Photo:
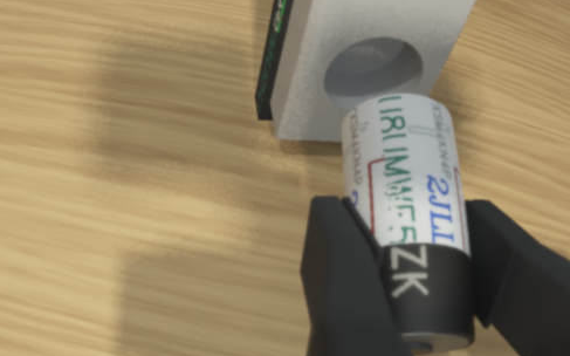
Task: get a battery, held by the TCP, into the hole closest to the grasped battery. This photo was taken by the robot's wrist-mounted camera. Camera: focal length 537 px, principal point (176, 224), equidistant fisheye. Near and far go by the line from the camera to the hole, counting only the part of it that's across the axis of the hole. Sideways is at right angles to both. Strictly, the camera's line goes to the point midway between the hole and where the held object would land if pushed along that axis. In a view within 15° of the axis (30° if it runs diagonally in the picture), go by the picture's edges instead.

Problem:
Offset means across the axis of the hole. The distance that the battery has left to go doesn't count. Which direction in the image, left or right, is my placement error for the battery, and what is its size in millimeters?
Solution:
Right, 1.2 mm

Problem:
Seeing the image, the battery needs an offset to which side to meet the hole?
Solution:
The left

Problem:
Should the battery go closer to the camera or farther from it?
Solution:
Farther

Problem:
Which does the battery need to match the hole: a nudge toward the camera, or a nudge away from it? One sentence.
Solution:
It needs a nudge away from the camera.

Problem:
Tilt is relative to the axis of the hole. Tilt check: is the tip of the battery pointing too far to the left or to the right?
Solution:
right

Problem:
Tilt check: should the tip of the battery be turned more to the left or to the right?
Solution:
left

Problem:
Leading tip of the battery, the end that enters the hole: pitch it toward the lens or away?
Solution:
Away

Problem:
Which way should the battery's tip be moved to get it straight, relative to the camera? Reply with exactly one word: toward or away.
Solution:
away
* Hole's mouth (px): (374, 77)
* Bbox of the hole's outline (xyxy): [324, 36, 423, 112]
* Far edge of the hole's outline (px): (385, 108)
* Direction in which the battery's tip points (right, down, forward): [0.10, -0.92, 0.38]
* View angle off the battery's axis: 57°
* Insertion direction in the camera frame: [-0.01, -0.85, 0.52]
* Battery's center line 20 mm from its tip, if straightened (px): (419, 198)
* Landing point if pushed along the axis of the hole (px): (377, 71)
